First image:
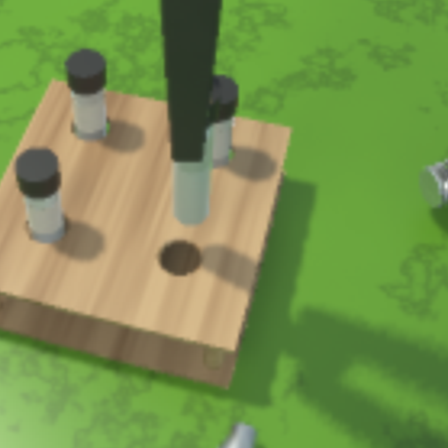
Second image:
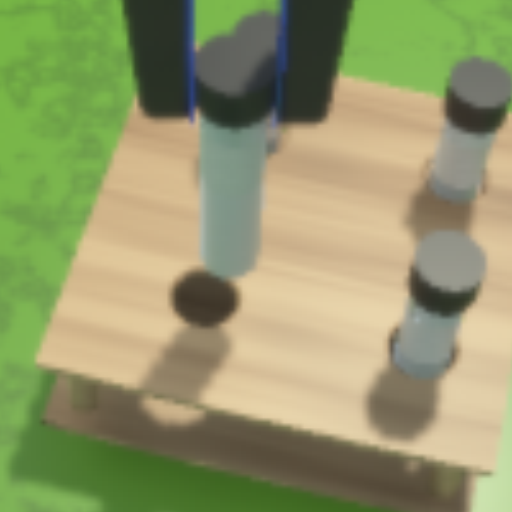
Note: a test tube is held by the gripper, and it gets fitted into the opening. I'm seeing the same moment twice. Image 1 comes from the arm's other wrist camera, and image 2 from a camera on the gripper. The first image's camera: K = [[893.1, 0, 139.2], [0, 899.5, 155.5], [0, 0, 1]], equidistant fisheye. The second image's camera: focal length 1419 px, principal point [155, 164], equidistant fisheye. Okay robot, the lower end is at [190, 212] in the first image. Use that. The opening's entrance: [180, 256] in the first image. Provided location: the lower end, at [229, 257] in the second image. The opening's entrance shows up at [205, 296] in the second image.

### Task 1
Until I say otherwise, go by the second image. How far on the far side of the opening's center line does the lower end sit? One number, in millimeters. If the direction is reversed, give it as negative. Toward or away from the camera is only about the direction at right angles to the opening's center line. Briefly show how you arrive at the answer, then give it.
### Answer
The second image: lower end at [229, 257], opening at [205, 296]
The first image: lower end at [190, 212], opening at [180, 256]
Let g be the gap along the axis, d the offset away from the second image's camera, and s the offset to the right in the second image
s ≈ 3.2 mm
In the second image it looks 5.9 mm out along the axis: 0.55 g + 0.84 d - 0.01 s = 5.9
In the first image it looks 2.1 mm across the axis (right is positive): -1.0 d + 0.06 s = 2.1
Solving: g = 13.7 mm, d = -1.9 mm
Answer: -1.9
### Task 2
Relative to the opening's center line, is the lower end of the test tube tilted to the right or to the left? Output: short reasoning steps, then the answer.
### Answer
Lower end at [229, 257]
30 mm back along its center line: [233, 125]
If it were straight, that would be at [241, 125]
The difference has a component of 8.2 px to the left
At about 7.72 px/mm, that's 8.2 / 7.72 = 1.1 mm
Its upper end leans asin(1.1 / 30) = 2° that way, so its lower end points to the right
Answer: right
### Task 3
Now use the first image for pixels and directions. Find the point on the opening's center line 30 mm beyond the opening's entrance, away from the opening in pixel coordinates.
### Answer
[182, 178]
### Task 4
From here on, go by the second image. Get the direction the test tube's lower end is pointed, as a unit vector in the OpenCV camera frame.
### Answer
[0.02, 0.62, 0.78]
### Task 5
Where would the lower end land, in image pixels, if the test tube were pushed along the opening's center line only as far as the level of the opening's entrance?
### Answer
[225, 308]
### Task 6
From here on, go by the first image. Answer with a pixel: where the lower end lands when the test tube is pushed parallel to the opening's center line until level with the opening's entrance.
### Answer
[189, 246]
